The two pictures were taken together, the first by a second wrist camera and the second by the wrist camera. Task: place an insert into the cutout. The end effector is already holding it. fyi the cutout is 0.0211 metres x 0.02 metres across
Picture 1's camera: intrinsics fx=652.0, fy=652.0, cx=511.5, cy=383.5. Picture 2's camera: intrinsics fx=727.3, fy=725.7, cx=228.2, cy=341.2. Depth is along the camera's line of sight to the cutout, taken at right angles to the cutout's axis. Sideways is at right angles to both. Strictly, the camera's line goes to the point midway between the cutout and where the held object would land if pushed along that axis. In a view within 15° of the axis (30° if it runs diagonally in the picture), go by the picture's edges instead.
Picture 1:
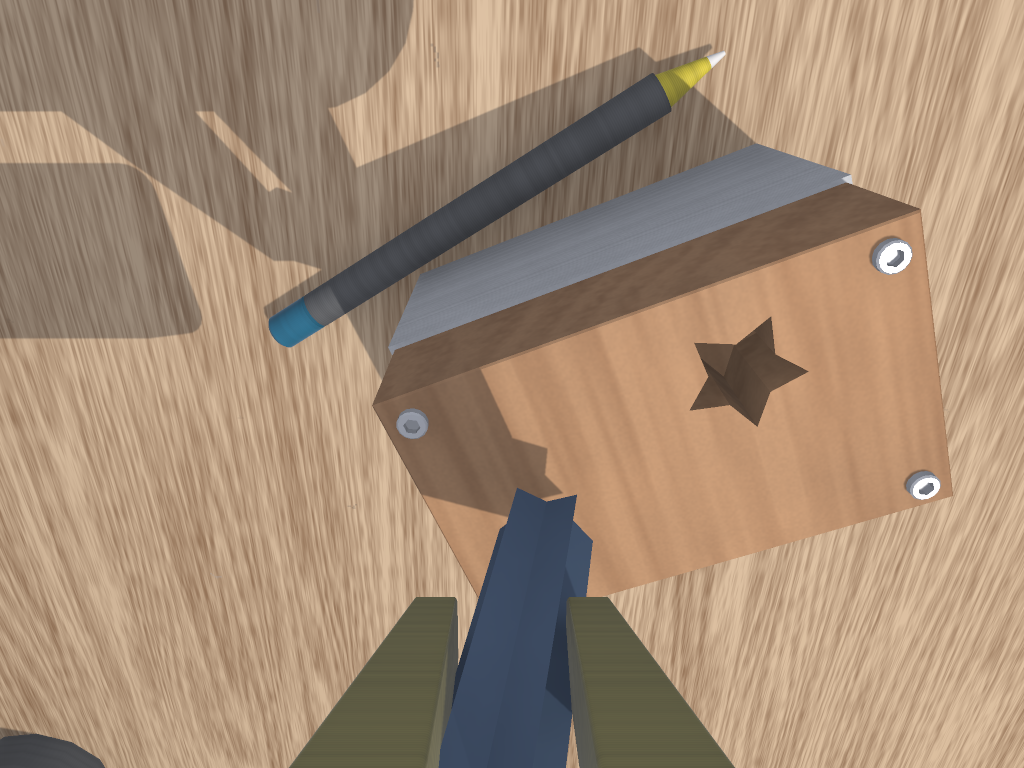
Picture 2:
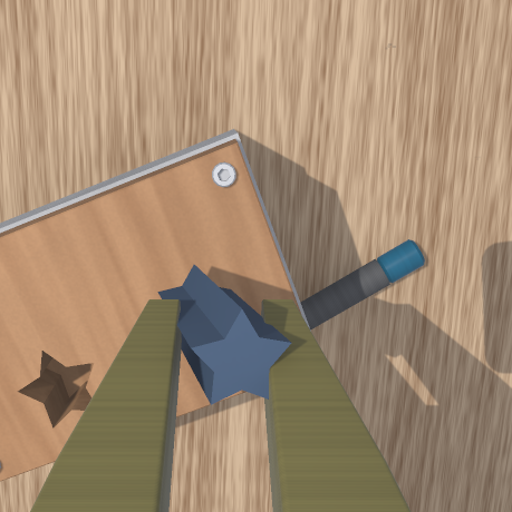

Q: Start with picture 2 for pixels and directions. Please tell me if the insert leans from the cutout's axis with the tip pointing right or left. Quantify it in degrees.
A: Left, 9°
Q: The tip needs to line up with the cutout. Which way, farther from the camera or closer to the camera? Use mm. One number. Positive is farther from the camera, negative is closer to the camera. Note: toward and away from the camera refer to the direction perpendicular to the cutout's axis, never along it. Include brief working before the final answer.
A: Picture 2: tip at (194, 302), cutout at (61, 389)
Picture 1: tip at (546, 523), cutout at (743, 374)
Let g be the gap along the axis, d the offset away from picture 2's camera, and s the offset to the right in picture 2
s ≈ 21.6 mm
In picture 2 it looks -31.5 mm out along the axis: 0.41 g + 0.9 d - 0.13 s = -31.5
In picture 1 it looks 2.6 mm out along the axis: 0.52 g - 0.39 d - 0.75 s = 2.6
Solving: g = 9.1 mm, d = -36.0 mm
Answer: 36.0
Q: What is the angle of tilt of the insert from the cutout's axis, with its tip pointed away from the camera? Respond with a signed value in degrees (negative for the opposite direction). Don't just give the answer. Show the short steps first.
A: Tip at (194, 302)
50 mm back along its center line: (241, 361)
If it were straight, that would be at (184, 378)
The difference has a component of 35.1 px closer to the camera
At about 5.81 px/mm, that's 35.1 / 5.81 = 6.0 mm
Its tail end leans asin(6.0 / 50) = 7° that way, so its tip points farther from the camera
Answer: 7
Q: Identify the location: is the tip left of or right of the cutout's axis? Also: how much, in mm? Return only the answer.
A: Right, 21.6 mm
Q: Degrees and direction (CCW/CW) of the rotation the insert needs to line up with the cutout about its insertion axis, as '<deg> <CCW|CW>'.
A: 21 CCW
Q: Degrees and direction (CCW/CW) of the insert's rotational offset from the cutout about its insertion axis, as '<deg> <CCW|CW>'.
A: 21 CW
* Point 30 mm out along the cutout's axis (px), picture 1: (816, 473)
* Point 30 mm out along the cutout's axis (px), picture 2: (31, 440)
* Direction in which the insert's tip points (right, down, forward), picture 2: [-0.20, -0.25, 0.95]
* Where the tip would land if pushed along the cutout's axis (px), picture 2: (195, 293)
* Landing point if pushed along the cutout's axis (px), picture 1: (543, 493)
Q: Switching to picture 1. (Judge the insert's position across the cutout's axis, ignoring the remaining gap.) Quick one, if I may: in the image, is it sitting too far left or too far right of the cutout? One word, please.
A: left
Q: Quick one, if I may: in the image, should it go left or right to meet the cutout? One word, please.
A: right
